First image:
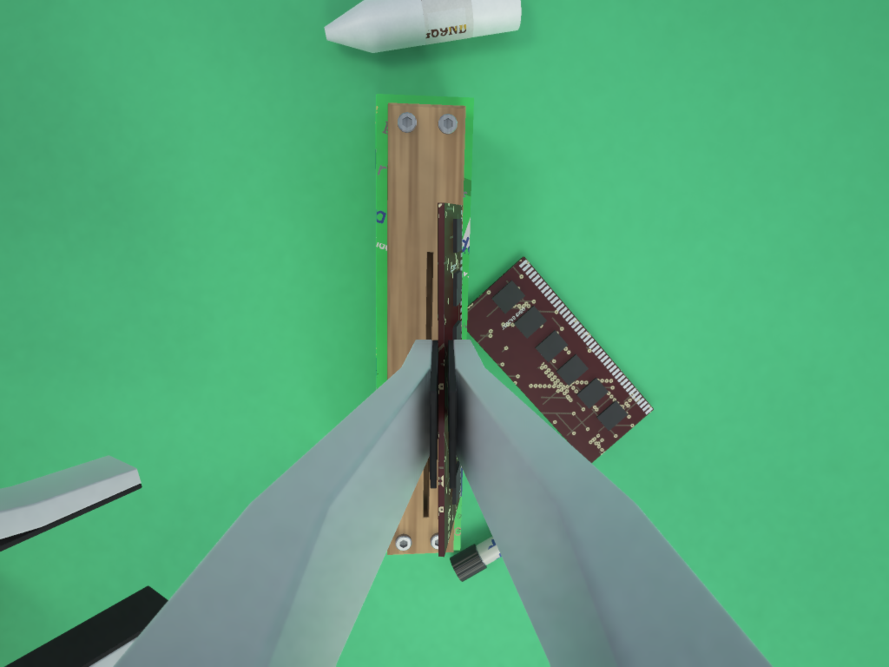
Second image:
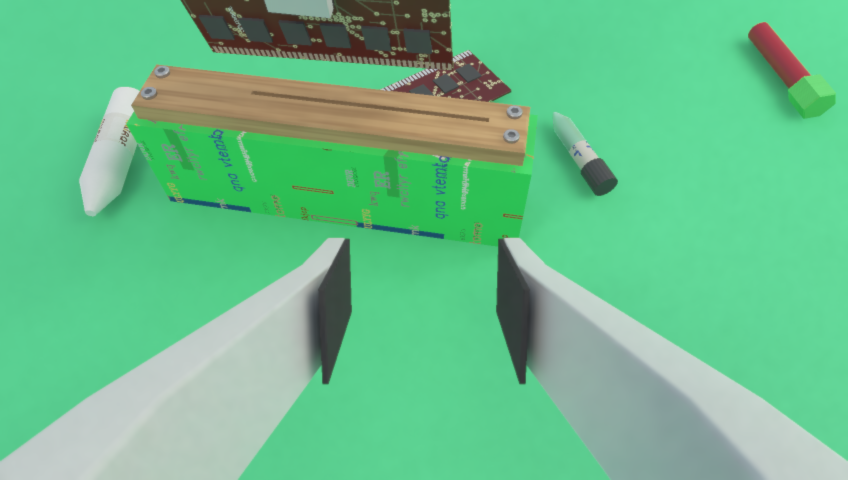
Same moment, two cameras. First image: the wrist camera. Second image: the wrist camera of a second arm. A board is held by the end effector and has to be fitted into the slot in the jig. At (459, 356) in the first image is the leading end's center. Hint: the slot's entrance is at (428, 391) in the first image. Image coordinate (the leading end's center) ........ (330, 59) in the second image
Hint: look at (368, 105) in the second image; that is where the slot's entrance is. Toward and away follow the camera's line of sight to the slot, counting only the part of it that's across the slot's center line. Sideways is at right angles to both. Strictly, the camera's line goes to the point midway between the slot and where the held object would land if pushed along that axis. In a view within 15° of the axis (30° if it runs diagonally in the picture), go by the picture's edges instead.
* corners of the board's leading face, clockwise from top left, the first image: (457, 213), (462, 213), (461, 488), (455, 488)
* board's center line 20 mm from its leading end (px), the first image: (450, 372)
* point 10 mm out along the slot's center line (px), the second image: (365, 84)
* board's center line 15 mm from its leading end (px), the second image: (321, 32)
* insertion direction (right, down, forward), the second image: [0.01, 0.56, 0.83]
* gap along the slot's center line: 12.5 mm
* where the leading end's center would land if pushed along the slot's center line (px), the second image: (335, 86)
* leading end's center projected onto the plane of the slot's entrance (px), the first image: (453, 347)

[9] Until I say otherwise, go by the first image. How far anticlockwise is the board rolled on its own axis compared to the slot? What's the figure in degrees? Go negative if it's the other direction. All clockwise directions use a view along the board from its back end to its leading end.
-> +1

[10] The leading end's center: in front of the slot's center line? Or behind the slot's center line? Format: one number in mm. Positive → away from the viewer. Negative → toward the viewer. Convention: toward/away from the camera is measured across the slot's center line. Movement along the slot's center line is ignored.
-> -10.4

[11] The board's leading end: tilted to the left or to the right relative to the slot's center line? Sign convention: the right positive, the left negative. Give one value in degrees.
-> +13

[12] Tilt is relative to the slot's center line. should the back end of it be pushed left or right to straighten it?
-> right

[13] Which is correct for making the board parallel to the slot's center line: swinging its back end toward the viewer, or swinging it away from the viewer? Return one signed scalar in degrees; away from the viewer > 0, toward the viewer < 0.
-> +7

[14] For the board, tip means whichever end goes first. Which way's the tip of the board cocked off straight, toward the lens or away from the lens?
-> Away

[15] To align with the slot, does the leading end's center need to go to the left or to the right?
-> left

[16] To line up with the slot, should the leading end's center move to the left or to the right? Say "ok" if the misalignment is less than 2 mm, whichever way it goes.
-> left

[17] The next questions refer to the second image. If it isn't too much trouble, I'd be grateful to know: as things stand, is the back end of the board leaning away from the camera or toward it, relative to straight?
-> Toward

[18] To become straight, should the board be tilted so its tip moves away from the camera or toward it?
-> It should be tilted so its tip moves toward the camera.

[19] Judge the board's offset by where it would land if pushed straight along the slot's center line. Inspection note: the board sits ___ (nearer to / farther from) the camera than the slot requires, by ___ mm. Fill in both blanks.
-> Farther from, 12.5 mm

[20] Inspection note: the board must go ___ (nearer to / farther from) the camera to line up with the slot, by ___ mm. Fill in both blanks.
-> Nearer to, 12.5 mm
